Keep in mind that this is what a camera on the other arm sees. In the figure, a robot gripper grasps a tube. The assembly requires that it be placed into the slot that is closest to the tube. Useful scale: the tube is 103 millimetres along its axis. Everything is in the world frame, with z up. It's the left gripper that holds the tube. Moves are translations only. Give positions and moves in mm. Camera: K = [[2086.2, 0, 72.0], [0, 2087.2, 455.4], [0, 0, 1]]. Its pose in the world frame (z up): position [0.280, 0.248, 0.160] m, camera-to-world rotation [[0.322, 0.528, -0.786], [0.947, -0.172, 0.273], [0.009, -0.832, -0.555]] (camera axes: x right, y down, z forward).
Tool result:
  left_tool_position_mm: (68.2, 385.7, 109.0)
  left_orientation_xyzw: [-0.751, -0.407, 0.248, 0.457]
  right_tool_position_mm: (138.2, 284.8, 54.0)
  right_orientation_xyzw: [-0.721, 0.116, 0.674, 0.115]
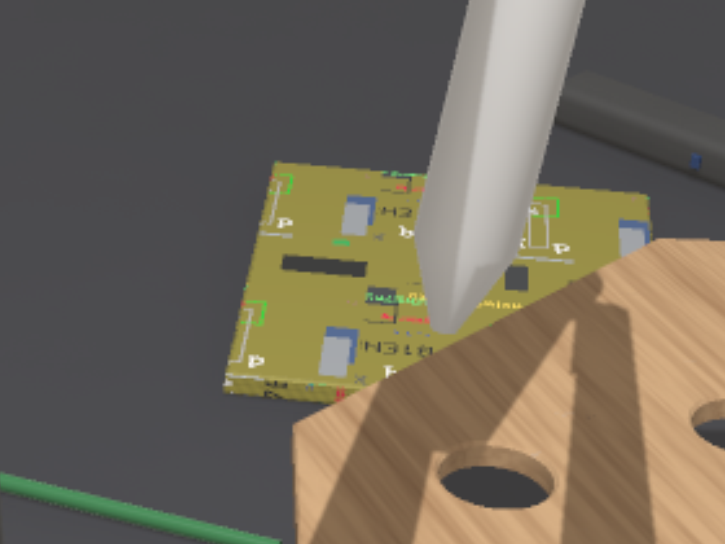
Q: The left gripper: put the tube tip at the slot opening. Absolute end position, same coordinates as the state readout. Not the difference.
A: (72.3, 394.1, 87.5)
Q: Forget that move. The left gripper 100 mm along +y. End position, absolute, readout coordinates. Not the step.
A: (68.2, 485.7, 109.0)
